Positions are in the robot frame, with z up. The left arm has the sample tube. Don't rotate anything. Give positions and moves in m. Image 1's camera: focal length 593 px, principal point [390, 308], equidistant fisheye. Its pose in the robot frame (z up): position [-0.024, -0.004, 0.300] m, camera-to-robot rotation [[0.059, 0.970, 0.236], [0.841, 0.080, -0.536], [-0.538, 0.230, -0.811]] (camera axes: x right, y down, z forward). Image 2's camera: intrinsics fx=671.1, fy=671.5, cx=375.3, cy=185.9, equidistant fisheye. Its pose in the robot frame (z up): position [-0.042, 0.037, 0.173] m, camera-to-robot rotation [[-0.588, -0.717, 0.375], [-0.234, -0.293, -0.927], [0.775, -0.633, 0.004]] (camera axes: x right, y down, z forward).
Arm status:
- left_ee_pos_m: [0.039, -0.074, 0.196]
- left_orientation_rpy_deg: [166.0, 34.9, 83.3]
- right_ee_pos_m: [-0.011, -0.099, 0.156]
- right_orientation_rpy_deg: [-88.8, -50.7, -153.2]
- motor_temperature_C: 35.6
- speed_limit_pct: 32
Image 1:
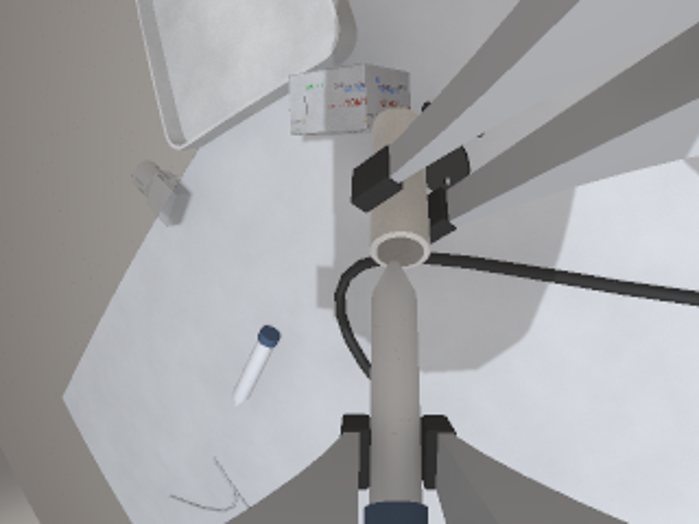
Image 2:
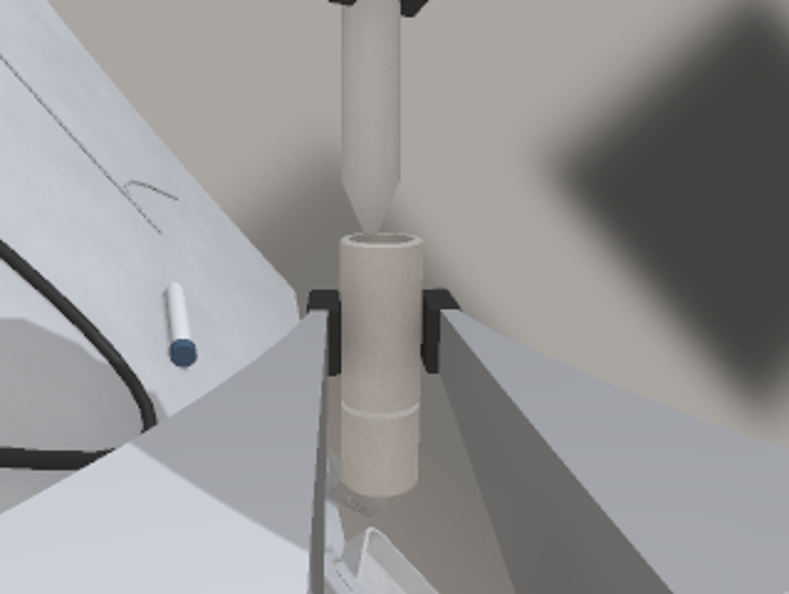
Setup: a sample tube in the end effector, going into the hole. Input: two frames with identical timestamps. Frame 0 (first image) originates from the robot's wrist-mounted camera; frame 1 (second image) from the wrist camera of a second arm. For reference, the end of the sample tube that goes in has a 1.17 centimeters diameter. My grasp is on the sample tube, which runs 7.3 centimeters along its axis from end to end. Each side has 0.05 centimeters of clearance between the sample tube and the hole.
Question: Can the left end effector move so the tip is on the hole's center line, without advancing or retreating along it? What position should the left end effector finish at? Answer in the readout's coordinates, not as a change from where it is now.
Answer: [0.036, -0.071, 0.197]
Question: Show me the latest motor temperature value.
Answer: 35.6 C
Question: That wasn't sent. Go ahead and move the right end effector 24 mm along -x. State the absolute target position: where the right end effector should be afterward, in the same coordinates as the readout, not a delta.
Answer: [-0.035, -0.099, 0.156]
